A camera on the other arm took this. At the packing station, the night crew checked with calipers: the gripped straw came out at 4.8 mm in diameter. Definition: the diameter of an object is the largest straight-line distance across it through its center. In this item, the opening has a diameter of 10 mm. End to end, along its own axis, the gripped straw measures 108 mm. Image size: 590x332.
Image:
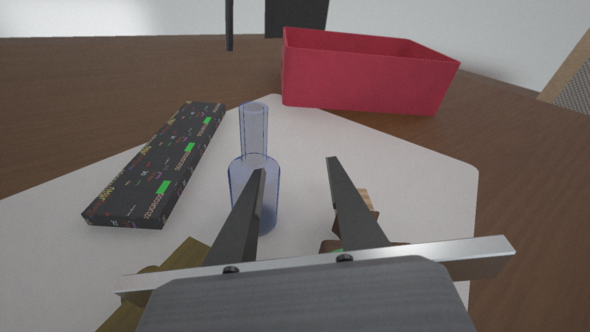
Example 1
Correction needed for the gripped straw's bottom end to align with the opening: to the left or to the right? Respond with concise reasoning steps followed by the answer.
Bottom at [229, 50], opening at [253, 107]
Gap along the axis ≈ 9.0 mm
Pushed straight in, it lands at [230, 64]
Its miss has a component of 20.3 px to the left
Scale that way ≈ 1.72 px/mm
Offset = 20.3 / 1.72 = 11.8 mm
Answer: right
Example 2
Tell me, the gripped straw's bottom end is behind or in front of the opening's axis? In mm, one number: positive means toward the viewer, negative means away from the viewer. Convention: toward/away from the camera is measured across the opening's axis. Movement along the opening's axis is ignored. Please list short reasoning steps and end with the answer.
Bottom at [229, 50], opening at [253, 107]
Gap along the axis ≈ 9.0 mm
Pushed straight in, it lands at [230, 64]
Its miss has a component of 41.0 px away from the viewer
Scale that way ≈ 0.58 px/mm
Offset = 41.0 / 0.58 = 70.7 mm
Answer: -70.7
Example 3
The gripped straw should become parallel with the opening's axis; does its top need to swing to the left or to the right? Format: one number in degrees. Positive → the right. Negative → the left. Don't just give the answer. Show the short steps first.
Bottom at [229, 50]
20 mm back along its center line: [229, 16]
If it were straight, that would be at [226, 15]
The difference has a component of 2.4 px to the right
At about 1.65 px/mm, that's 2.4 / 1.65 = 1.5 mm
Its top leans asin(1.5 / 20) = 4° that way, so its bottom points to the left
Answer: -4
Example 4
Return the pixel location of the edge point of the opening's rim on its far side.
[252, 102]
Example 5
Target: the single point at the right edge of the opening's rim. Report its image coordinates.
[263, 107]
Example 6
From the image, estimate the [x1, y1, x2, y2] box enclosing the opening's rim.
[243, 102, 263, 111]
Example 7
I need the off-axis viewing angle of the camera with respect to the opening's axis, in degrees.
66°
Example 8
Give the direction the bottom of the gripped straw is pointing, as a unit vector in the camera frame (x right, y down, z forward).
[-0.17, 0.76, 0.62]
